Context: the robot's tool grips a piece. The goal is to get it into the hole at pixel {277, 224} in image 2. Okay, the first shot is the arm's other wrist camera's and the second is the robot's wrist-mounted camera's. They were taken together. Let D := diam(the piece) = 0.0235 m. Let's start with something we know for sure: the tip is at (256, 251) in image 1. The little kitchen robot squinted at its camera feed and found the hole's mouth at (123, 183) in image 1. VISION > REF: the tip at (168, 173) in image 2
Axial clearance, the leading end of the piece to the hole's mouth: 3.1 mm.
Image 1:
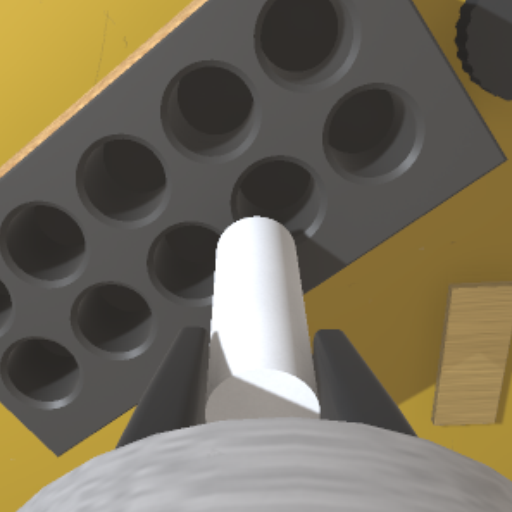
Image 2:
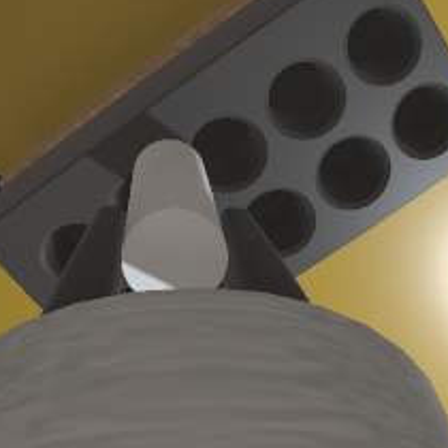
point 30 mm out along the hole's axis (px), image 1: (105, 213)
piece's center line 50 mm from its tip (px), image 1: (259, 346)
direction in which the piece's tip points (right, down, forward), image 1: [0.04, -0.52, 0.85]
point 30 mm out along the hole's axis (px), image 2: (293, 265)
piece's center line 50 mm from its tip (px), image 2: (172, 222)
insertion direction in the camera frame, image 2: [0.04, -0.38, 0.92]
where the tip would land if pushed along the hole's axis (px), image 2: (168, 170)
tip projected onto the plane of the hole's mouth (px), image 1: (255, 248)
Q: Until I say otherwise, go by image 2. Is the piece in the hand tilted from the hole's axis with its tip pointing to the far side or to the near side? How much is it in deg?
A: far side, 6°
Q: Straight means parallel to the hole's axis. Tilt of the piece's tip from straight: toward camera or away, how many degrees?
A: Away, 6°
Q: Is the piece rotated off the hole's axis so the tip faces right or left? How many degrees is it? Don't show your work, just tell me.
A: left, 2°
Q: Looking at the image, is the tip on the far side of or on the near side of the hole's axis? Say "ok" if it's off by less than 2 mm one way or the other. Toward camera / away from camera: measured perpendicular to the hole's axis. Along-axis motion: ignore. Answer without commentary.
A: near side
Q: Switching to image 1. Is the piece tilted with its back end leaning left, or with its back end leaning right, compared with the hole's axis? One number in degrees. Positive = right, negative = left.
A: +2
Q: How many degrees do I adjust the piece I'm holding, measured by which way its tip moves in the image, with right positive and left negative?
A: 2°
